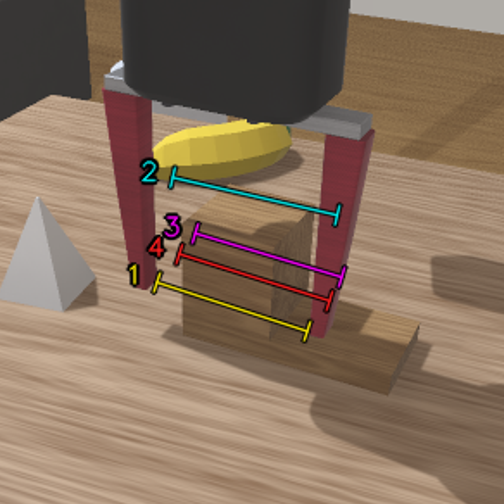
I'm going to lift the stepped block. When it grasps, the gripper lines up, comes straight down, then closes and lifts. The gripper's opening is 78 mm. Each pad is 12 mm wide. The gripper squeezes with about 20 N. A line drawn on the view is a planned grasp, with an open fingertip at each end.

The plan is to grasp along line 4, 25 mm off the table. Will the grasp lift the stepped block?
Yes
